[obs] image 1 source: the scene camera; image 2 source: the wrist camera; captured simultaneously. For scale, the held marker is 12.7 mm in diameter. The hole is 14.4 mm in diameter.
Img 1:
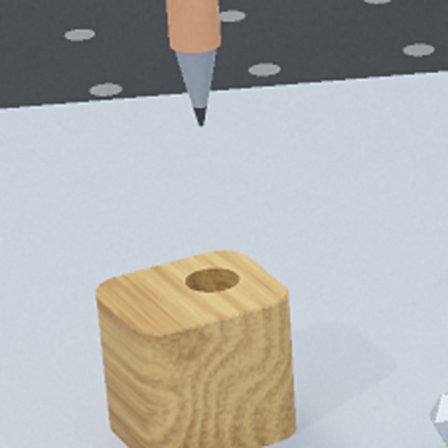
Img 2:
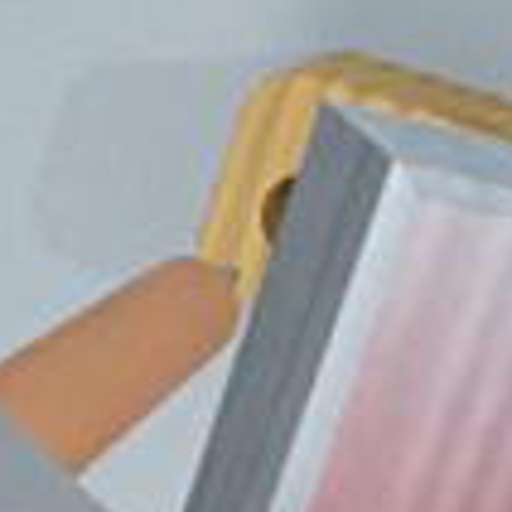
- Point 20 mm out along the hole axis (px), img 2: x=277, y=242
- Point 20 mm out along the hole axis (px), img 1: x=207, y=210
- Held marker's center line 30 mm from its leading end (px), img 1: x=193, y=11
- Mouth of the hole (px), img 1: x=212, y=280
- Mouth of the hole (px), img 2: x=307, y=219
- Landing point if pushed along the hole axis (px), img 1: x=213, y=279
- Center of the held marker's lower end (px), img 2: x=234, y=273
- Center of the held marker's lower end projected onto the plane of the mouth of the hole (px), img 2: x=306, y=218
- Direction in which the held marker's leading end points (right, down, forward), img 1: [0.02, 0.83, 0.55]
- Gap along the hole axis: 43.3 mm
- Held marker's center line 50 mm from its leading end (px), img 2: x=111, y=364
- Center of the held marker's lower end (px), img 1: x=201, y=125

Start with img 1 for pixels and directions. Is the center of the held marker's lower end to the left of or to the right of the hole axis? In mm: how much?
Right, 0.2 mm
